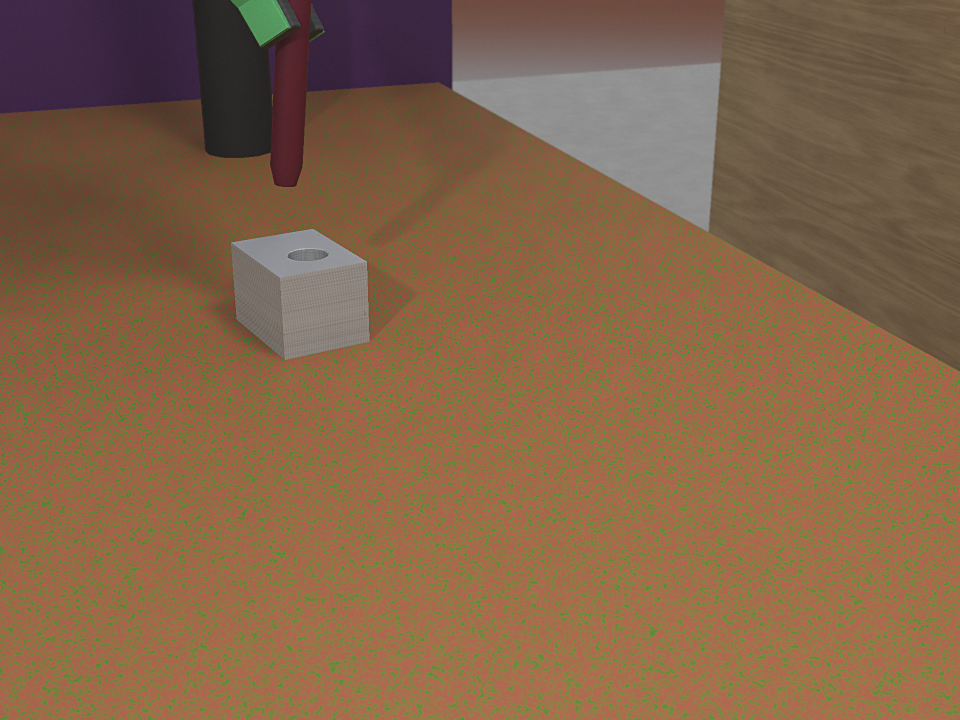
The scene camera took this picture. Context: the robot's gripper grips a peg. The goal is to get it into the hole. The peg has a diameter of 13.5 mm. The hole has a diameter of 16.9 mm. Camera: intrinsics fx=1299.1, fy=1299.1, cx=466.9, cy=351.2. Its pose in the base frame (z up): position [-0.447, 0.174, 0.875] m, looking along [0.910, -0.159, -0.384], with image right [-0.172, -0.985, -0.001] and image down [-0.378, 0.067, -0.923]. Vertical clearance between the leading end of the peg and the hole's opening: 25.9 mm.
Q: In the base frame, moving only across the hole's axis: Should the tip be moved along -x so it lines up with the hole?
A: Yes
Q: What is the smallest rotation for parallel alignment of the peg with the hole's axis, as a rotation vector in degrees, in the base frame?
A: [-6, -2, 0]
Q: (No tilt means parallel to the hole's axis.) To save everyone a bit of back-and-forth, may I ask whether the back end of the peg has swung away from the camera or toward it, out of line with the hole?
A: Away
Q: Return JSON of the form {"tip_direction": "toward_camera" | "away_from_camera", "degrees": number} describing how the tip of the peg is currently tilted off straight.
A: {"tip_direction": "toward_camera", "degrees": 3}
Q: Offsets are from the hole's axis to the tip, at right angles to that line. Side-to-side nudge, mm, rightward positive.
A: 7.8 mm
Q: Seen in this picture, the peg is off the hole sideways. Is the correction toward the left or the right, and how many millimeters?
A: Toward the right, 7.8 mm
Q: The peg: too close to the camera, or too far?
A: Too far
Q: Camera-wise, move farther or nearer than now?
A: Nearer
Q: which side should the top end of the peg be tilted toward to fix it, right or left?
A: left
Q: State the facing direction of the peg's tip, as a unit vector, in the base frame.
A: [-0.04, 0.10, -0.99]
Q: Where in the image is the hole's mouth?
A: [307, 254]
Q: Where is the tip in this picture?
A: [285, 184]
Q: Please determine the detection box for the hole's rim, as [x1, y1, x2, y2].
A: [287, 248, 328, 260]
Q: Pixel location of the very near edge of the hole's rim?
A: [308, 260]
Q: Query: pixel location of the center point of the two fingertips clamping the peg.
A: [293, 38]
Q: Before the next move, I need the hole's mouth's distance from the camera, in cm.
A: 54.9 cm
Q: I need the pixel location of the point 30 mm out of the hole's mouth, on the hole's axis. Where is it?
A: [304, 184]
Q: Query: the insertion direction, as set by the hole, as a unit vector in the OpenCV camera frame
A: [0.00, 0.92, 0.38]
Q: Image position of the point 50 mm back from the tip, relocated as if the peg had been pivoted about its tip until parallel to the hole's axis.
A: [278, 64]
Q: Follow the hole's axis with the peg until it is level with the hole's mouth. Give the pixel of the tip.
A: [288, 243]
